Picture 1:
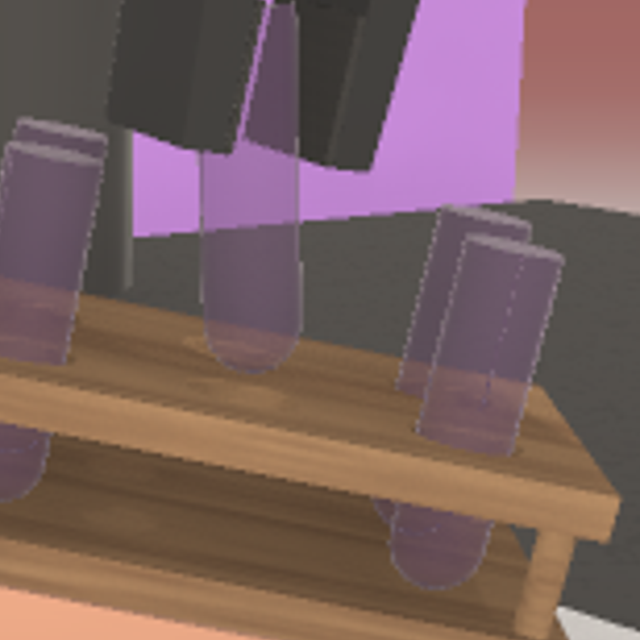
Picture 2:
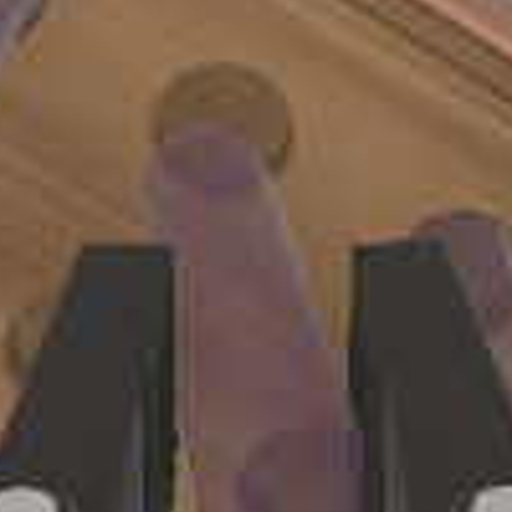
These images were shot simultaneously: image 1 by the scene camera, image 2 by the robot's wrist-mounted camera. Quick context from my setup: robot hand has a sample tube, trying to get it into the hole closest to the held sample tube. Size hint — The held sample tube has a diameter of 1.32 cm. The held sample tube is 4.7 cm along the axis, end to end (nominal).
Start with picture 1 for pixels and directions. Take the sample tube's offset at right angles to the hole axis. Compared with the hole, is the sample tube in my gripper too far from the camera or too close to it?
It's too far from the camera.

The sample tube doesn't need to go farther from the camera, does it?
No, it doesn't.

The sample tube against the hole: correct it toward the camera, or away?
toward the camera

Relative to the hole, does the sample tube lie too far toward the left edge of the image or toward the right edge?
It lies too far toward the right edge.

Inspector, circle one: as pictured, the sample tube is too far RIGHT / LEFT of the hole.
Right

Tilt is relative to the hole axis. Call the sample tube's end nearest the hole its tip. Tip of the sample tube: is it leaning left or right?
Right.
